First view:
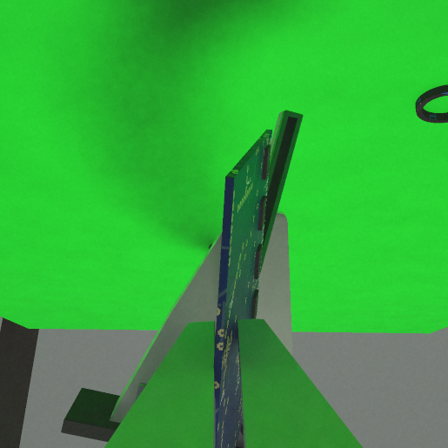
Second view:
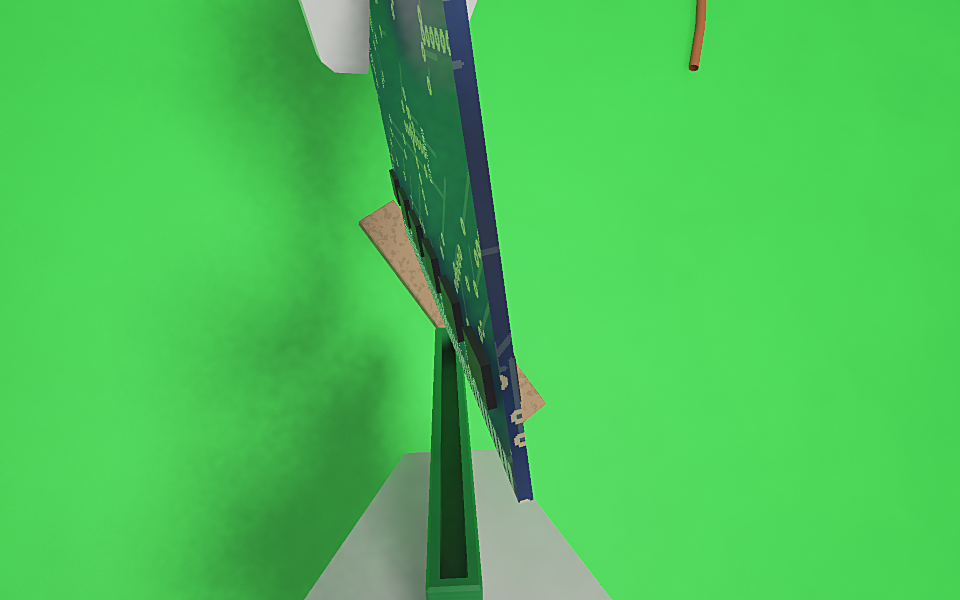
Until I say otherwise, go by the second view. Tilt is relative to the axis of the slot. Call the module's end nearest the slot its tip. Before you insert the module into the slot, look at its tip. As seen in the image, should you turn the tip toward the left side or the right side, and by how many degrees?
The left side, 8.2 degrees
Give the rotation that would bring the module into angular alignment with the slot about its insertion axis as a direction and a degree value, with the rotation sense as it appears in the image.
clockwise 10.1 deg
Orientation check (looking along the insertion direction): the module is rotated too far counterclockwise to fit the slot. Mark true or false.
True
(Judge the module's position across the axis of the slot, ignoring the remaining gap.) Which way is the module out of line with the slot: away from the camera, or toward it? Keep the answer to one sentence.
It is out of line toward the camera.
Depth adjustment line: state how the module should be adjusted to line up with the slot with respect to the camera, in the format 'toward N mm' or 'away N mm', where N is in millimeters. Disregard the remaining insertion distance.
away 4.5 mm
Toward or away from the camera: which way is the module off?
Toward the camera
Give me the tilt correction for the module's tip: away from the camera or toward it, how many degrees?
Toward the camera, 11.6°
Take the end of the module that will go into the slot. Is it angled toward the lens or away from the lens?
Away from the lens
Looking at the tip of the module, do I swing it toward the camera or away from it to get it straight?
Toward
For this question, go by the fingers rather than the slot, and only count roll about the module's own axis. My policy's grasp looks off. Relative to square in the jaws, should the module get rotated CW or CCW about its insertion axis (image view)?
CCW
